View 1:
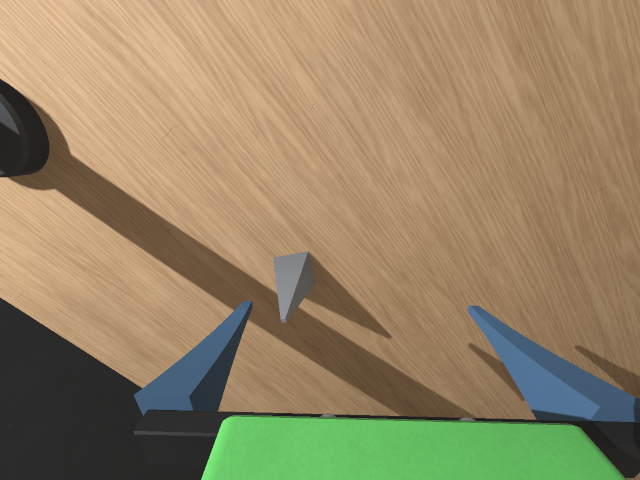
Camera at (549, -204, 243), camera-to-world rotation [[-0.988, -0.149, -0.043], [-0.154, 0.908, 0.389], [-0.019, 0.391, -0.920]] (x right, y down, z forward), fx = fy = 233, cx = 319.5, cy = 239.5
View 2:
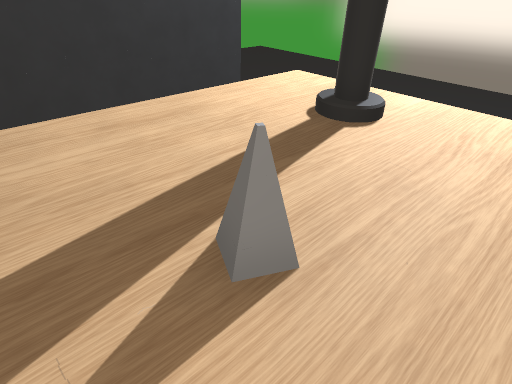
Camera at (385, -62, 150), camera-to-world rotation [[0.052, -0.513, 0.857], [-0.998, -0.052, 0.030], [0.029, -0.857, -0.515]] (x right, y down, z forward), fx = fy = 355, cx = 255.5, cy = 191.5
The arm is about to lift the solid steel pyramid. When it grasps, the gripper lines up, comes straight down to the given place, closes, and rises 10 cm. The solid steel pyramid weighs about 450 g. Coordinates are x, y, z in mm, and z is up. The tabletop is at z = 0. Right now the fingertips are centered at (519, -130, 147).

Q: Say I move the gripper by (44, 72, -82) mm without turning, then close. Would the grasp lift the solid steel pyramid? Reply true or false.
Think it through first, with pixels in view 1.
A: Open fingertips: (227, 302) and (342, 305)
Their height above the table: 64 mm
Way in: clear.
The fingers overlap it by 21 mm from their tips.
Width at the pads: 14 mm
Once gripped, the pads press on it about 15° from head-on.
Weight: about 450 g
Center of mass: (292, 280), 1 mm horizontally from the middle of where it's gripped
The pads can hold that.
Answer: true
